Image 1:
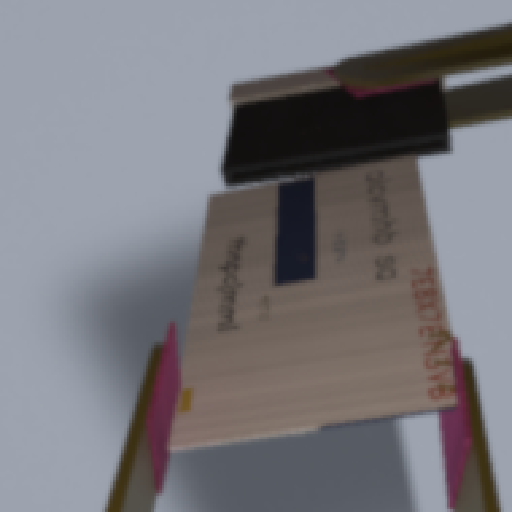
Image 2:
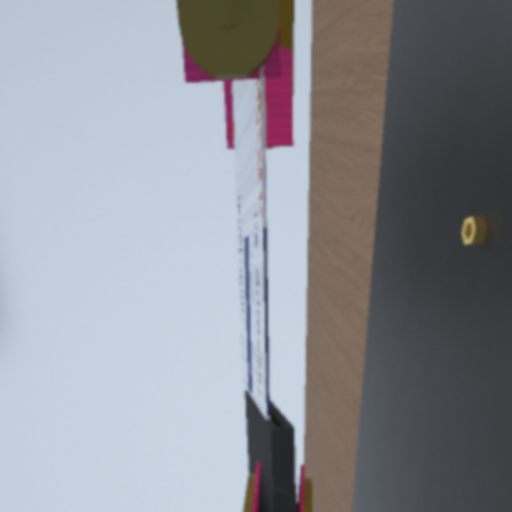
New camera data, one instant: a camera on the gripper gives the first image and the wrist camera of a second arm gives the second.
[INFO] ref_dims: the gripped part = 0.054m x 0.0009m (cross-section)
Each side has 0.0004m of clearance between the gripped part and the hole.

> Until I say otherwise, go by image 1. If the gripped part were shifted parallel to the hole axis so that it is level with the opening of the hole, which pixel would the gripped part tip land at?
[311, 173]
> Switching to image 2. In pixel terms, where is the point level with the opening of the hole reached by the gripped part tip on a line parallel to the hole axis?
[253, 402]
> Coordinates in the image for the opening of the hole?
[265, 405]
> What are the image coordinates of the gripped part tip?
[253, 397]
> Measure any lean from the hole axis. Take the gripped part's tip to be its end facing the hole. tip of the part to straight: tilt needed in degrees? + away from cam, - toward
-2°
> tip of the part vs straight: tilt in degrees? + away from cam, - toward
+2°
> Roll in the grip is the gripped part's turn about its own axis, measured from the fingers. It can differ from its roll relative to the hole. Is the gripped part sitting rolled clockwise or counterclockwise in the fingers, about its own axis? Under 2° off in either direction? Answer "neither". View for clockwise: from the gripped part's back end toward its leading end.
Counterclockwise
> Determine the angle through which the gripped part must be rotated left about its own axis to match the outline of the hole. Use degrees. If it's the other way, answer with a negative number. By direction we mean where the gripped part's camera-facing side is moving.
1
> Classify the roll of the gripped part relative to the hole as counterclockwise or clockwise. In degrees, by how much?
Counterclockwise, 1°
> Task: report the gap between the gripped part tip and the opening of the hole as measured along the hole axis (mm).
1.3 mm
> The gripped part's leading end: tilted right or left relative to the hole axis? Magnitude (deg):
Left, 1°
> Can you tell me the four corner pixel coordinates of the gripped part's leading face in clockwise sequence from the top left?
[242, 381], [244, 381], [269, 418], [265, 419]
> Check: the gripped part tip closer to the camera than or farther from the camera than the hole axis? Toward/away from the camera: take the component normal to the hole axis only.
Farther
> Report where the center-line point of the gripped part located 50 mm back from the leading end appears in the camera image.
[248, 209]
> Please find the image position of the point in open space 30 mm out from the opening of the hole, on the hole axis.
[260, 294]
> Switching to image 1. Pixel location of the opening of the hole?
[334, 161]
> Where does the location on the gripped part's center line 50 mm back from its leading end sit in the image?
[312, 300]
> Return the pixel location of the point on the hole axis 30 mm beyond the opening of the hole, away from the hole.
[332, 231]
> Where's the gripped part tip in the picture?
[311, 176]
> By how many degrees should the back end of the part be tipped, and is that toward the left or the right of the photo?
2°, toward the left.
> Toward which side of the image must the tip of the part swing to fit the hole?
Right
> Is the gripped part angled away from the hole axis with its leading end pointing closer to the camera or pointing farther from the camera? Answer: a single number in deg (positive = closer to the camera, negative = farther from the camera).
-1
